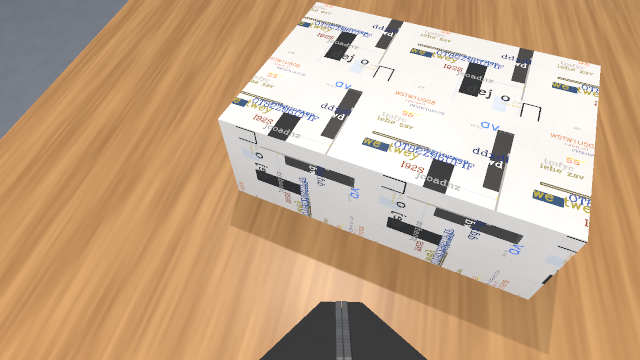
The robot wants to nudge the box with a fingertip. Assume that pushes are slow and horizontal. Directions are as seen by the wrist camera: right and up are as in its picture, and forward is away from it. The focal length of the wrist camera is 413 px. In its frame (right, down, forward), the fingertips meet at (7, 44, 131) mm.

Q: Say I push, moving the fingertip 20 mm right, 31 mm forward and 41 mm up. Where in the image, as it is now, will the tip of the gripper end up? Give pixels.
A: (388, 187)

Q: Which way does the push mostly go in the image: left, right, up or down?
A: up

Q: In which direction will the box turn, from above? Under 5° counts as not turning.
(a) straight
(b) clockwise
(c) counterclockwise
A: a
